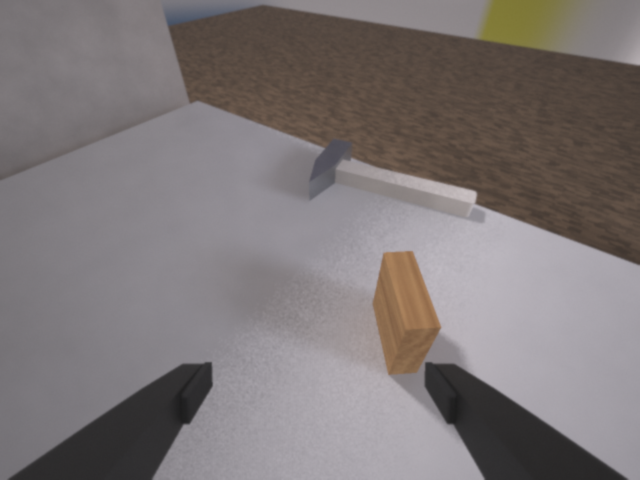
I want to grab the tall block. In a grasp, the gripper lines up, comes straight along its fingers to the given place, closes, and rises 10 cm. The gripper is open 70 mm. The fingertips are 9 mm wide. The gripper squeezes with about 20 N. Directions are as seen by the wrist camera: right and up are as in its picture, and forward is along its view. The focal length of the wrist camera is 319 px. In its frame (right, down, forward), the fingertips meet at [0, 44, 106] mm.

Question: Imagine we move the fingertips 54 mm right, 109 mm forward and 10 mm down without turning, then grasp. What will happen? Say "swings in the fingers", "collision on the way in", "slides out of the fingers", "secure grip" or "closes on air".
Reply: secure grip

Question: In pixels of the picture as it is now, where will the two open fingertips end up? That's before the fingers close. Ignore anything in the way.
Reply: [347, 320] and [452, 320]

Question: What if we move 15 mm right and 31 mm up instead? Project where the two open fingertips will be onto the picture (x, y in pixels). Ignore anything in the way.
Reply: [259, 280] and [470, 280]

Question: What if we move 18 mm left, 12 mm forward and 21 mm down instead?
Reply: [175, 416] and [365, 416]

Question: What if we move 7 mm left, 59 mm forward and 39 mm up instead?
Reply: [238, 250] and [373, 250]

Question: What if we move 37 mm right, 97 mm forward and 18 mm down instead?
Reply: [321, 338] and [431, 338]
